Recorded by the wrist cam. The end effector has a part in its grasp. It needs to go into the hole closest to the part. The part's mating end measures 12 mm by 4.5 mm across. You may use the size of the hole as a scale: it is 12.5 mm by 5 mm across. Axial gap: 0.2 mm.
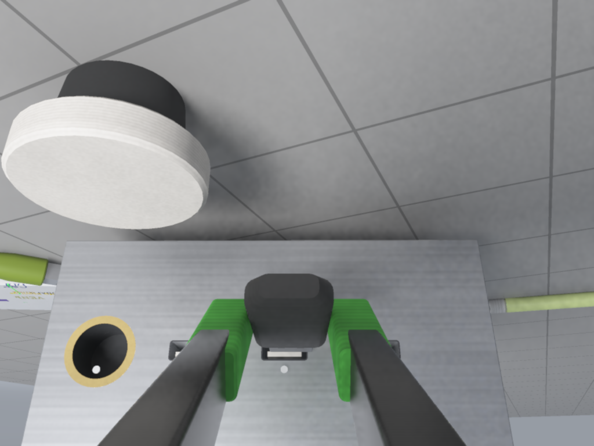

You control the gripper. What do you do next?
Shift the part 1.9 mm left and 1.7 mm down in the image. Then push it straight in.
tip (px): [291, 344]
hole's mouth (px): [284, 350]
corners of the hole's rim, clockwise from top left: [262, 341], [306, 341], [306, 359], [262, 359]
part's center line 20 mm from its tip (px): [290, 324]
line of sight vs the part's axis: 13°
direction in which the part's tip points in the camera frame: [0.00, 0.46, 0.89]
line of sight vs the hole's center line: 11°
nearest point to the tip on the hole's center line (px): [284, 350]
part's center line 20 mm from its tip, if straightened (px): [289, 327]
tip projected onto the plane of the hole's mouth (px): [291, 344]
